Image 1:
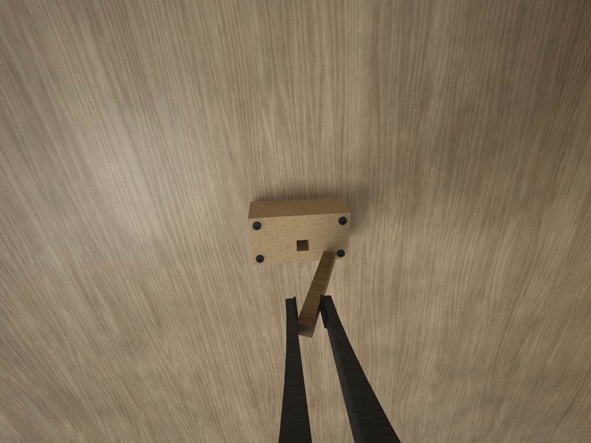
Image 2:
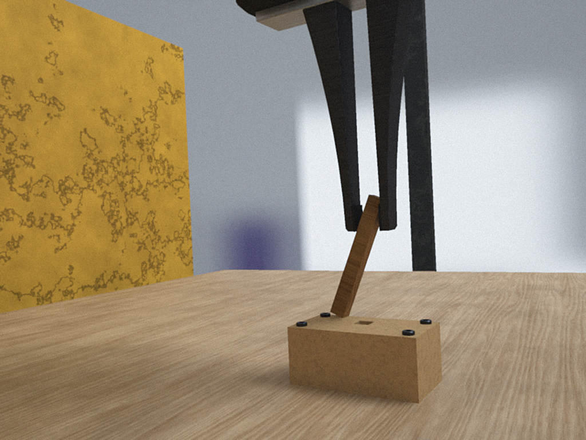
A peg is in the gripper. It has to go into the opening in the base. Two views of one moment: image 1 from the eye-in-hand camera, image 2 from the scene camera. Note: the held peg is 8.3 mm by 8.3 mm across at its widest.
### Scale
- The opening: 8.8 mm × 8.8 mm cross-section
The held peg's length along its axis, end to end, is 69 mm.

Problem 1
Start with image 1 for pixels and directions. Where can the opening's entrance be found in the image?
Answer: (303, 245)

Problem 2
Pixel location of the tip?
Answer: (329, 256)

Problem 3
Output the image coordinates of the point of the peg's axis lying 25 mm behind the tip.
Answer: (322, 277)

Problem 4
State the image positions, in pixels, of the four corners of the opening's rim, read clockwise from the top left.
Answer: (296, 240), (309, 239), (309, 250), (296, 251)

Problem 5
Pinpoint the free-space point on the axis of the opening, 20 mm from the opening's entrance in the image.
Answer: (306, 261)

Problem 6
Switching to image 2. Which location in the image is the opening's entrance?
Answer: (363, 322)

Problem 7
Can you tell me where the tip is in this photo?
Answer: (339, 313)

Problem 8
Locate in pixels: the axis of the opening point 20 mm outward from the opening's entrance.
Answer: (361, 284)

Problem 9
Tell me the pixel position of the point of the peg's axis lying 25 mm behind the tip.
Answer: (353, 272)

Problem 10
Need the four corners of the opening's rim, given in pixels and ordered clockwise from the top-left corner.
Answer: (352, 323), (359, 320), (374, 321), (367, 324)

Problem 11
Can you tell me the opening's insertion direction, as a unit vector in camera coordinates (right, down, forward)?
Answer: [0.04, 1.00, 0.01]

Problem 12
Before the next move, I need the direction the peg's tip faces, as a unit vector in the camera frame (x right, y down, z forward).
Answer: [-0.29, 0.94, 0.18]

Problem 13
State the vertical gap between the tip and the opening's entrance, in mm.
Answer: 2

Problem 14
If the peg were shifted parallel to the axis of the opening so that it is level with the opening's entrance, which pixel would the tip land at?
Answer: (339, 317)

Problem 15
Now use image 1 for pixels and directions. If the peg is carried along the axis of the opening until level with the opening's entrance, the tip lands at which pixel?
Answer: (328, 255)

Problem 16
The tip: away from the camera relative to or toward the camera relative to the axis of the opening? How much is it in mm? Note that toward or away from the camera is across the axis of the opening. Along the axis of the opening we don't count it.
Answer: 14 mm away

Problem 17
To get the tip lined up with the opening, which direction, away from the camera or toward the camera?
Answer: toward

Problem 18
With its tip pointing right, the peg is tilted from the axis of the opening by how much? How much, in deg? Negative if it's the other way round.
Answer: 21

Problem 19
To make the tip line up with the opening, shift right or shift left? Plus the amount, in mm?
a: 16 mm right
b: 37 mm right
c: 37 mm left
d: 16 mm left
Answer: d

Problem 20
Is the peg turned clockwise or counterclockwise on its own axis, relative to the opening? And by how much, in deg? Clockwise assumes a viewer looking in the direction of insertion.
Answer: 0 degrees

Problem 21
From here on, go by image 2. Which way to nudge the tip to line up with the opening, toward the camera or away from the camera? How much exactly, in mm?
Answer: 17 mm toward

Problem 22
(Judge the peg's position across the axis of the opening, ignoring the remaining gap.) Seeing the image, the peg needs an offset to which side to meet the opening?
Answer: The right
